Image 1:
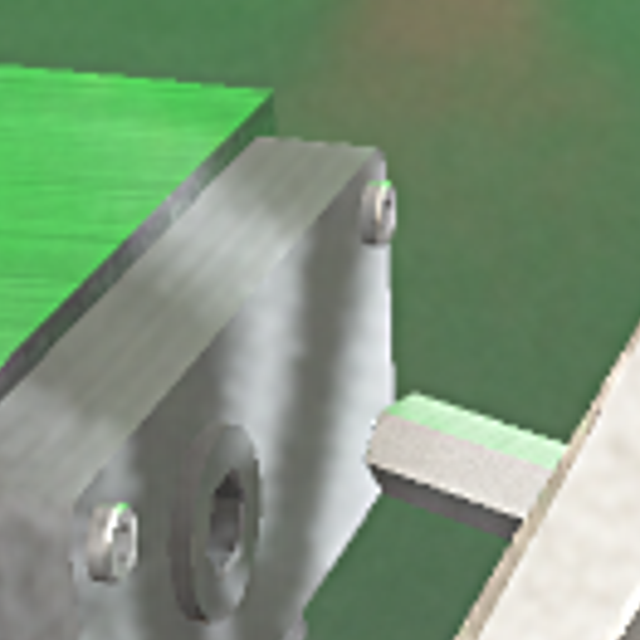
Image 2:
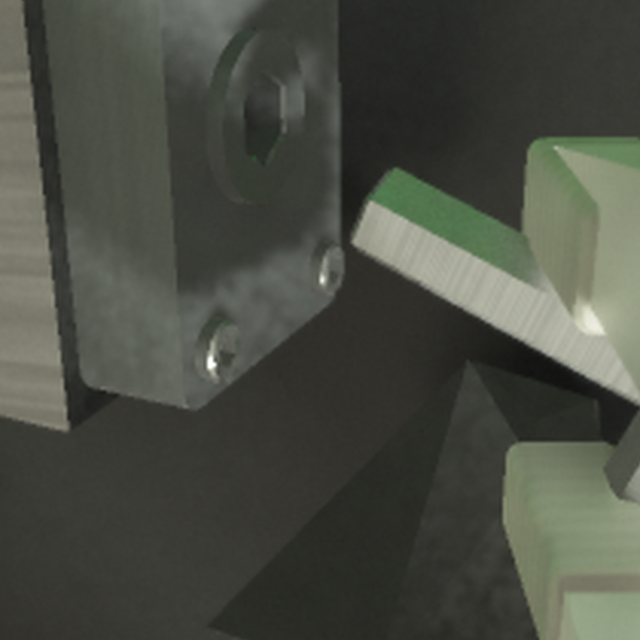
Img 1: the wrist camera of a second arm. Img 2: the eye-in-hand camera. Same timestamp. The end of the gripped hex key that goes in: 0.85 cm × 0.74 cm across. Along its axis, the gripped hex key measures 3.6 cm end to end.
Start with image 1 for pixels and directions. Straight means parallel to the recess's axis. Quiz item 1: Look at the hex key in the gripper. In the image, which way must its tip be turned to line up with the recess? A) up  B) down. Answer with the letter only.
B

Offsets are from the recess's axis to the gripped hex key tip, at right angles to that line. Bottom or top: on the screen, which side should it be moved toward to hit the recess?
bottom

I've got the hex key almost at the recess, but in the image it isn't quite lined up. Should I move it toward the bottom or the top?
bottom

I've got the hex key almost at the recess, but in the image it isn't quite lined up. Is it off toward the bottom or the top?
top

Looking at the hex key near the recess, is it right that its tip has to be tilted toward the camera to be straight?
Yes

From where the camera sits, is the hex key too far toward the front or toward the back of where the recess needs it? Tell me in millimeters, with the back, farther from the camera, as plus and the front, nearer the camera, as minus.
-9 mm
